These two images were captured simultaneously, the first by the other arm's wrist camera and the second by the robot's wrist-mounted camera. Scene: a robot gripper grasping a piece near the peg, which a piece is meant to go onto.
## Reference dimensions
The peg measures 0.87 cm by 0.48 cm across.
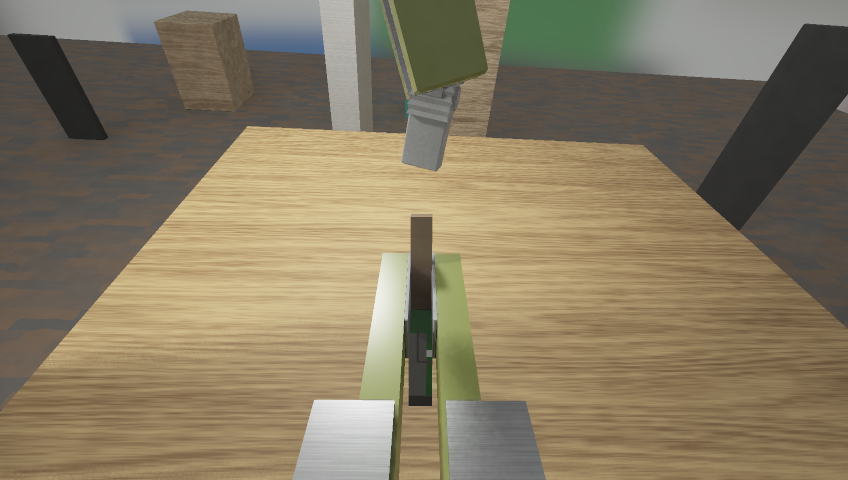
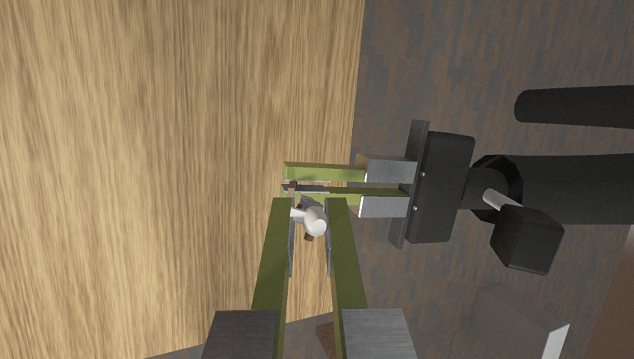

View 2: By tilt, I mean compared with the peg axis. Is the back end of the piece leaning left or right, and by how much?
Right, 7.3°
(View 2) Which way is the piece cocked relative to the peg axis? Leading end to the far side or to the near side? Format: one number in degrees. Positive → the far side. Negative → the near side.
10.5
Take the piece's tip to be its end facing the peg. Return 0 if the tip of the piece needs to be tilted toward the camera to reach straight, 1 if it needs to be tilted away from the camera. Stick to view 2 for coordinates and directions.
0
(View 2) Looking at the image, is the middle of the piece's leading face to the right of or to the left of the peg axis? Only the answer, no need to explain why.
right
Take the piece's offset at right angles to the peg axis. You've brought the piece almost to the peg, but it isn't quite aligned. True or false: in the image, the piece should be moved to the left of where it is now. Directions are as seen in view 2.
True
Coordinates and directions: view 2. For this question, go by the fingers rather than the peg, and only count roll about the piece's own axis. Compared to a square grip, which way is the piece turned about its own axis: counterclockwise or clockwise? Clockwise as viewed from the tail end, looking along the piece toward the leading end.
clockwise
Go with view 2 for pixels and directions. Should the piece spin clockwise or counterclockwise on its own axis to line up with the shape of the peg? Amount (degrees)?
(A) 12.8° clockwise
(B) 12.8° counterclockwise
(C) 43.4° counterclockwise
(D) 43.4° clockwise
B
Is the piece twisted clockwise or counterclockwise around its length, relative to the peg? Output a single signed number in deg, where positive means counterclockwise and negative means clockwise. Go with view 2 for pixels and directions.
-12.8
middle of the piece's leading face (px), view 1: (421, 164)
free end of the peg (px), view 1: (421, 215)
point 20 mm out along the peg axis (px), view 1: (422, 164)
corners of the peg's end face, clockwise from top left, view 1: (411, 214), (432, 214), (432, 217), (410, 217)
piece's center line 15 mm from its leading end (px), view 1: (429, 121)
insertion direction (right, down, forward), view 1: [-0.01, 0.95, 0.31]
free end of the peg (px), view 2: (290, 193)
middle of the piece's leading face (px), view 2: (303, 204)
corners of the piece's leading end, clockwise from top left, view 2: (300, 194), (313, 197), (307, 215), (294, 212)
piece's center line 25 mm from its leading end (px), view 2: (309, 213)
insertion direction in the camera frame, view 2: [-0.02, -0.26, 0.96]
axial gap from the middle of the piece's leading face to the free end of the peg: 21.2 mm
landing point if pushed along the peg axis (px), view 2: (304, 195)
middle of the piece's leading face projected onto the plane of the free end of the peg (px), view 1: (421, 222)
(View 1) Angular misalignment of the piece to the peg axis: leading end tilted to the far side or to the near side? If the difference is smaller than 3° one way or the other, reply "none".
far side
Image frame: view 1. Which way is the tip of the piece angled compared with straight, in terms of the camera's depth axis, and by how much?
Away from the camera, 7.8°
